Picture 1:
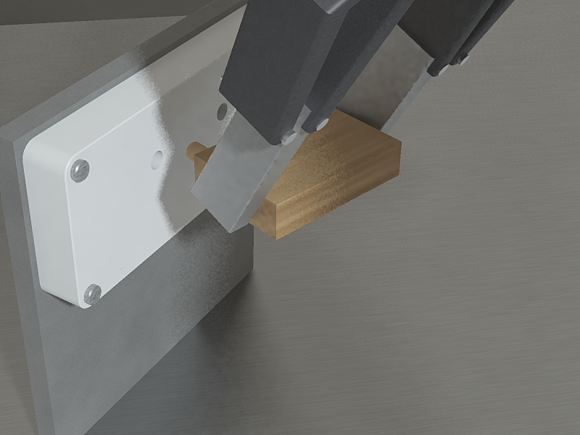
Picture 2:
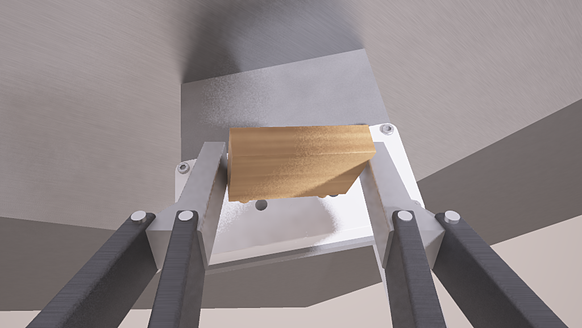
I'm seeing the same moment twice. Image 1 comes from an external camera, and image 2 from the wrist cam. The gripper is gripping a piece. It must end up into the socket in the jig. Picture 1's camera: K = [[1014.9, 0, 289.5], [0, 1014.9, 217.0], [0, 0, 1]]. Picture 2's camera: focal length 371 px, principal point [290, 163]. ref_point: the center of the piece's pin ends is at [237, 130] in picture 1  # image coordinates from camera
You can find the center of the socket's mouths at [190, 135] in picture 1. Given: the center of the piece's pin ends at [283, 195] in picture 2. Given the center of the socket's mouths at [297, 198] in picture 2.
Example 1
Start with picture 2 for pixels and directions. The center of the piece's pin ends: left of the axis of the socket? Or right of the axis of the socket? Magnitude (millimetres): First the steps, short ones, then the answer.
Leading end at [283, 195], socket at [297, 198]
Gap along the axis ≈ 15.3 mm
Pushed straight in, it lands at [287, 206]
Its miss has a component of 12.1 px left
Scale that way ≈ 1.86 px/mm
Offset = 12.1 / 1.86 = 6.5 mm
=> Left, 6.5 mm

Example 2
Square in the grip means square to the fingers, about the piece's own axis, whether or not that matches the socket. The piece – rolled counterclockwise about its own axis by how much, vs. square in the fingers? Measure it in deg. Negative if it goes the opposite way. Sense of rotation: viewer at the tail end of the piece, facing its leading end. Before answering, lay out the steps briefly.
Across its leading end, its midline runs from [237, 198] to [327, 192]
Square in the fingers, that would run from [237, 191] to [327, 198]
So it's rolled about 9° counterclockwise
=> 9

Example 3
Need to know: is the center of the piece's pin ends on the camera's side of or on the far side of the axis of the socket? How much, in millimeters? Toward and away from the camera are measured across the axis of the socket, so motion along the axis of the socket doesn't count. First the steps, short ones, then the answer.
Picture 2: leading end at [283, 195], socket at [297, 198]
Picture 1: leading end at [237, 130], socket at [190, 135]
Let g be the gap along the axis, d the offset away from picture 2's camera, and s the offset to the right in picture 2
s ≈ -6.5 mm
In picture 2 it looks 2.9 mm out along the axis: 0.41 g + 0.91 d + 0.04 s = 2.9
In picture 1 it looks 14.5 mm out along the axis: 0.86 g + 0.34 d - 0.37 s = 14.5
Solving: g = 15.4 mm, d = -3.5 mm
=> Camera's side, 3.5 mm

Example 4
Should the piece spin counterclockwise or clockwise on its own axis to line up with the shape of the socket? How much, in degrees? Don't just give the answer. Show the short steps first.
Across its leading end, its midline runs from [237, 198] to [327, 192]
Matched to the socket, that would run from [237, 198] to [327, 192]
So it's rolled about 0°
=> 0 deg

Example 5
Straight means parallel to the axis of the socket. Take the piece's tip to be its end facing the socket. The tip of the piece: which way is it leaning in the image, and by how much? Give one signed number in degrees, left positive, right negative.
16°

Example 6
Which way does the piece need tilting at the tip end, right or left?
Right

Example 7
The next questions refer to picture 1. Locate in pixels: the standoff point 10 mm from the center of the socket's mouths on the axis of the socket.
[214, 143]

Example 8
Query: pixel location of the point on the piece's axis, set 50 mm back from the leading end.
[339, 188]

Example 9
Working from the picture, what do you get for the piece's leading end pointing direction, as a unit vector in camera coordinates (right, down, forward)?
[-0.68, -0.42, 0.60]

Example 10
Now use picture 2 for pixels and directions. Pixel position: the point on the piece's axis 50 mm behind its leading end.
[304, 141]

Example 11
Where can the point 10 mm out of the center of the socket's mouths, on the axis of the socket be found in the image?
[295, 190]

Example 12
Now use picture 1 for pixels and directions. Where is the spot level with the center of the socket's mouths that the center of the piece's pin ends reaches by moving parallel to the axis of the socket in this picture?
[200, 117]
